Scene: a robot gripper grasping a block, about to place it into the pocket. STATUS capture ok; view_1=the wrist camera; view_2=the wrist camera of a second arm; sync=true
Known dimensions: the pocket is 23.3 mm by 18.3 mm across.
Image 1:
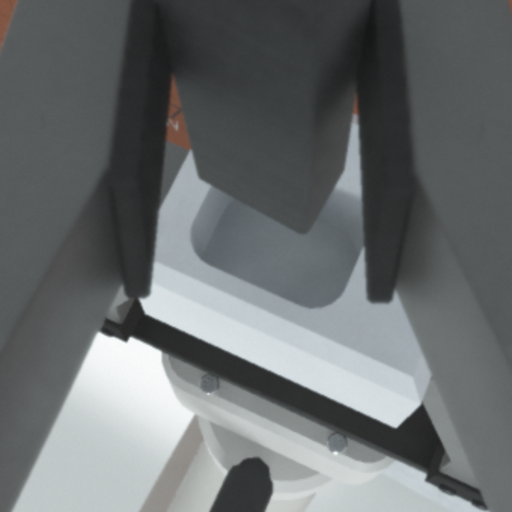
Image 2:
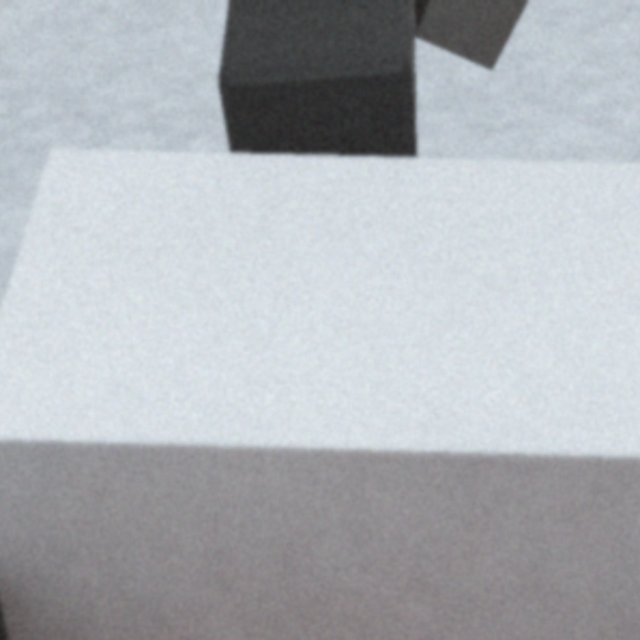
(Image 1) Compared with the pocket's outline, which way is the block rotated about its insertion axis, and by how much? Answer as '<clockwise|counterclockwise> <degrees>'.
clockwise 6
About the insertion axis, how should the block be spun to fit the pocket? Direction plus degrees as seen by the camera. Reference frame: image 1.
CCW 6°
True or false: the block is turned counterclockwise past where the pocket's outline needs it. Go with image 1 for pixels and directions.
False
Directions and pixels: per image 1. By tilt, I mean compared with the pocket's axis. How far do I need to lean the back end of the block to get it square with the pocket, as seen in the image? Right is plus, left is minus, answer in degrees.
2°
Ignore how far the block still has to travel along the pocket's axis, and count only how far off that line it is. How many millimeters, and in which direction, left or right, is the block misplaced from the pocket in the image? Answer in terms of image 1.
1.8 mm, left
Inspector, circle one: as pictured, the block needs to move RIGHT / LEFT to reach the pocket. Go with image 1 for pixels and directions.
Right
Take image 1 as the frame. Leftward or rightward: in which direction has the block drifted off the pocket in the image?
Leftward
